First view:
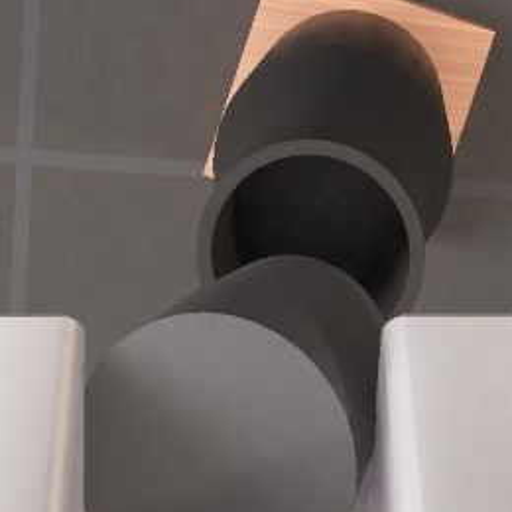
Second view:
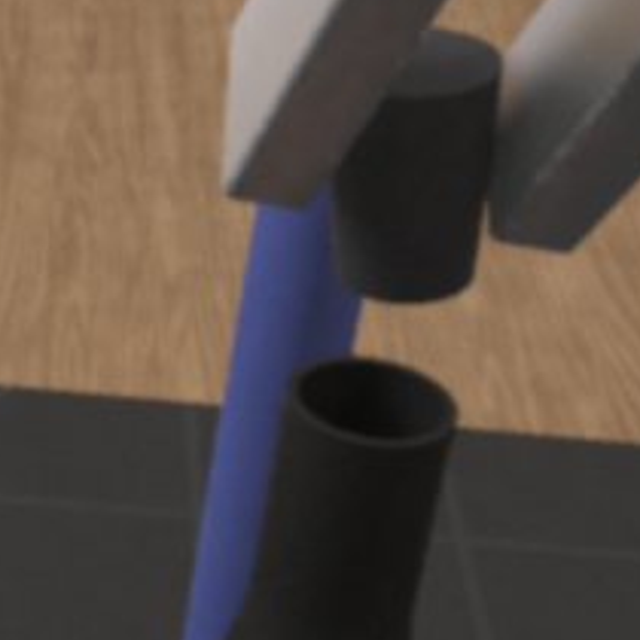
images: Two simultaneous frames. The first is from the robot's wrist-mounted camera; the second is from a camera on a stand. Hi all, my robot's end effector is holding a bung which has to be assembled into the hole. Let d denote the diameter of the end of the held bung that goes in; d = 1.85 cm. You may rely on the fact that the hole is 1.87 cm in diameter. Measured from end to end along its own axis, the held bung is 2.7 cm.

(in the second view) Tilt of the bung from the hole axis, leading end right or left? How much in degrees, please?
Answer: Right, 8°

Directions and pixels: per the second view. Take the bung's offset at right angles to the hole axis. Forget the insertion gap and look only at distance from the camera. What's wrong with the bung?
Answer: Too close to the camera.

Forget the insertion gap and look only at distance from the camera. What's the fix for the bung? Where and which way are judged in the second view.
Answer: Move it away from the camera.
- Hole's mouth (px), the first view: [309, 253]
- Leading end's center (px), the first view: [293, 354]
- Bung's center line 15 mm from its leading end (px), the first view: [251, 407]
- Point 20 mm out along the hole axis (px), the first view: [296, 306]
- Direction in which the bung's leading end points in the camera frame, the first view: [0.24, -0.01, 0.97]
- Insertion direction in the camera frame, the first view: [0.10, -0.02, 0.99]
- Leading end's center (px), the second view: [404, 271]
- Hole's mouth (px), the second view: [371, 399]
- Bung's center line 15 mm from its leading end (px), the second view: [409, 155]
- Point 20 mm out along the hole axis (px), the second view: [401, 256]
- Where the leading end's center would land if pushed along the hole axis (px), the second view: [374, 416]
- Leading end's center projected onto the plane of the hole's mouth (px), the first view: [307, 295]

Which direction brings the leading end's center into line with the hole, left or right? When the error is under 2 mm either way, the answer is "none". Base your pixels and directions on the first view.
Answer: none
